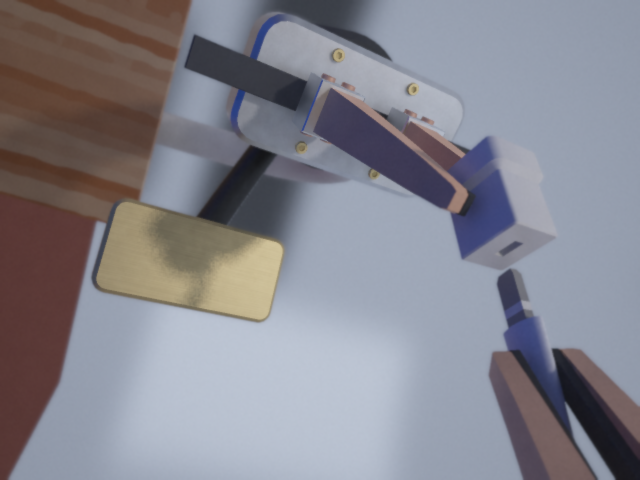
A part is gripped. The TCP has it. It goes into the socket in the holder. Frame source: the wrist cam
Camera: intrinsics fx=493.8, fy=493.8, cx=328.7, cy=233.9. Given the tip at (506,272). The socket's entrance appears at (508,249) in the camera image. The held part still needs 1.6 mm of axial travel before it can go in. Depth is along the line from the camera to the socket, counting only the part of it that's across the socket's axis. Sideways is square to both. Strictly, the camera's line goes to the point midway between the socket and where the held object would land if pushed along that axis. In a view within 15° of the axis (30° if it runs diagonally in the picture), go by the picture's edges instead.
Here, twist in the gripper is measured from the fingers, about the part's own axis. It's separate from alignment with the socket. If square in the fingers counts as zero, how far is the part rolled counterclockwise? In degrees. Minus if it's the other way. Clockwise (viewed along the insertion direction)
-21
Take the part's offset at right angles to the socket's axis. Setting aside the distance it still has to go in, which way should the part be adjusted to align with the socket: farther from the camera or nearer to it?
Nearer
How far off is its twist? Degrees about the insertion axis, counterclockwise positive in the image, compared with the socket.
+8
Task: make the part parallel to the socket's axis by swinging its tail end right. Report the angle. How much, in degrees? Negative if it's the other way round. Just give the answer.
1
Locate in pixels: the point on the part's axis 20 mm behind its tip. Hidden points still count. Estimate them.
(531,358)
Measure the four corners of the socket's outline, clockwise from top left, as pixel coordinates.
(494,254), (515,240), (523,243), (502,256)
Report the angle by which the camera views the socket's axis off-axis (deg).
62°
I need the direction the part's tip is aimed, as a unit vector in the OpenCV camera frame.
[-0.05, -0.83, 0.56]
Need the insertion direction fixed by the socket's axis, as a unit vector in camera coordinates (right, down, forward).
[-0.06, -0.83, 0.55]
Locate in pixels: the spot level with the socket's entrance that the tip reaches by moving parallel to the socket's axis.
(505,266)
